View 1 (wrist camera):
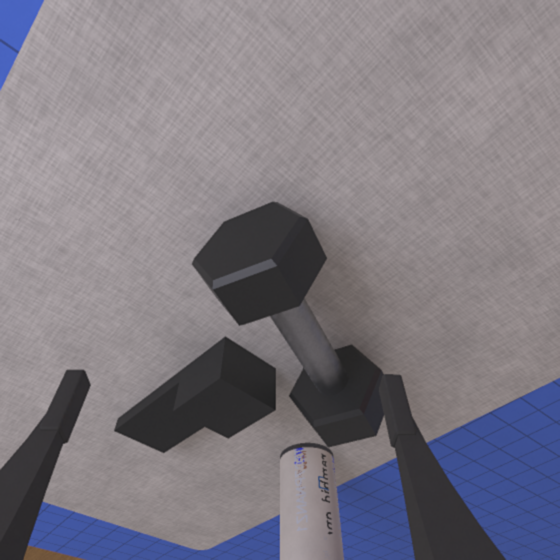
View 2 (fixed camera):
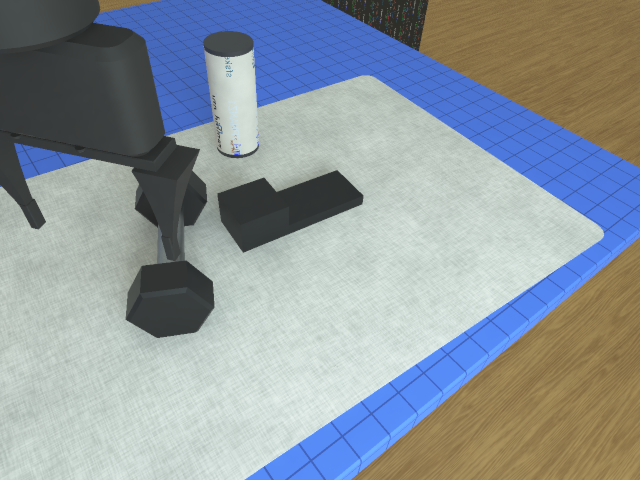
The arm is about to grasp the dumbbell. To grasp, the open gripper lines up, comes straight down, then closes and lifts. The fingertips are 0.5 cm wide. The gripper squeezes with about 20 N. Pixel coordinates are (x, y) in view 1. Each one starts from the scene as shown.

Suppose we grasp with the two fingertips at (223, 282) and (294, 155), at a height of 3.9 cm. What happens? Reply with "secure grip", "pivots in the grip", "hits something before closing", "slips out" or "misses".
hits something before closing

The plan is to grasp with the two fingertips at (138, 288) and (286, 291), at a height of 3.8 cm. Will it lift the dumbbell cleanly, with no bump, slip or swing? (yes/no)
no

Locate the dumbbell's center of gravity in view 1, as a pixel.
(305, 336)
